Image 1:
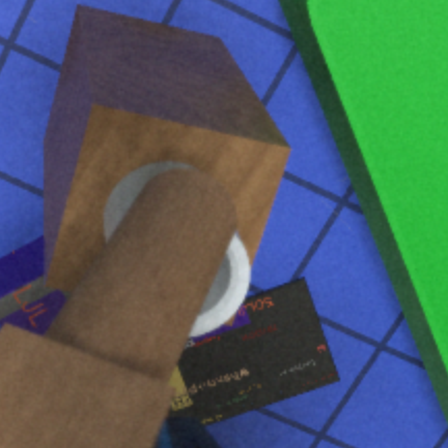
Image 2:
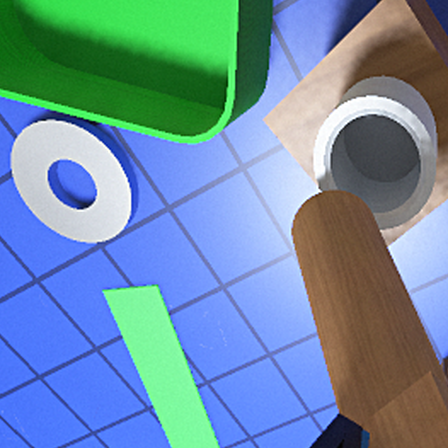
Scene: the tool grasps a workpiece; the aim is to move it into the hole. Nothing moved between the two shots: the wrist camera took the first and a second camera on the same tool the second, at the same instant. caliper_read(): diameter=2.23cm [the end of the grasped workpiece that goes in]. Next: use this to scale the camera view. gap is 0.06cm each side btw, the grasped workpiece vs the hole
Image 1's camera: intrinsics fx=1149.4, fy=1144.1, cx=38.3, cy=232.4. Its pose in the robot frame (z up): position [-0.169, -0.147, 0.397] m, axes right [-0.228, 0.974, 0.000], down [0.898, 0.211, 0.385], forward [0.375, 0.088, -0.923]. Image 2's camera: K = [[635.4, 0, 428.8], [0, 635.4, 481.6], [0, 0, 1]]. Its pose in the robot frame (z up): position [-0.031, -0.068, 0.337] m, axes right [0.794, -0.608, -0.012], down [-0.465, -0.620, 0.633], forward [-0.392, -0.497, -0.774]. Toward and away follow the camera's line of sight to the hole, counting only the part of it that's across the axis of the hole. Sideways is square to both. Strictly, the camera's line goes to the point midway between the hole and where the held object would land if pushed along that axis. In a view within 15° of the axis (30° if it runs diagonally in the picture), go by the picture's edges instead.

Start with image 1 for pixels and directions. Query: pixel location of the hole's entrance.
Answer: (180,277)
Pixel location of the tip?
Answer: (187,212)
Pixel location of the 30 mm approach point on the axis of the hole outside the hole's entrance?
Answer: (197,338)
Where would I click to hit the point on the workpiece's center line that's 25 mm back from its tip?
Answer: (160,260)
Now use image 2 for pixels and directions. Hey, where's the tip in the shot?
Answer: (333,228)
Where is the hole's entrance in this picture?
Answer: (375,167)
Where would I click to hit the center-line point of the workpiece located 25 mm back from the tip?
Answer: (351,278)
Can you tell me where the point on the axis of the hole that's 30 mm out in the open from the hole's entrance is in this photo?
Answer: (364,200)
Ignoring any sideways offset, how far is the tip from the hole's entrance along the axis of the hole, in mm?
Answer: 5 mm
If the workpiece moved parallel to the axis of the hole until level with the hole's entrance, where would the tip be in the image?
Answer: (335,222)
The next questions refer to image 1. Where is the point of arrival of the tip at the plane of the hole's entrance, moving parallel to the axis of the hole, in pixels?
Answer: (185,203)
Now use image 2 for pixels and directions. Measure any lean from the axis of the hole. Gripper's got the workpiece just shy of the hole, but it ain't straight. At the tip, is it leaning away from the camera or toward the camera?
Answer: Toward
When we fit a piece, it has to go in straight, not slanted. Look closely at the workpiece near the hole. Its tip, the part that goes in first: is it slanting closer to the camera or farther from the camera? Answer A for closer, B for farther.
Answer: A
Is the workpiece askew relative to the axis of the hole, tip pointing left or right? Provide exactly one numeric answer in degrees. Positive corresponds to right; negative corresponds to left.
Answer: -19
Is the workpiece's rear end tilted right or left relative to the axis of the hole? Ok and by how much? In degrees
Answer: 19 degrees right
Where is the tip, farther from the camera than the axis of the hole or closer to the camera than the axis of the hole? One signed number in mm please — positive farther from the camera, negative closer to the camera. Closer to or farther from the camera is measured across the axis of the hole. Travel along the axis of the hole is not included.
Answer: 17
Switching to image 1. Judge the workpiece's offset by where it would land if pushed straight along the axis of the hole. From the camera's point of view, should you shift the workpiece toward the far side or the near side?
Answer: The far side
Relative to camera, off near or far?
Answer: Near
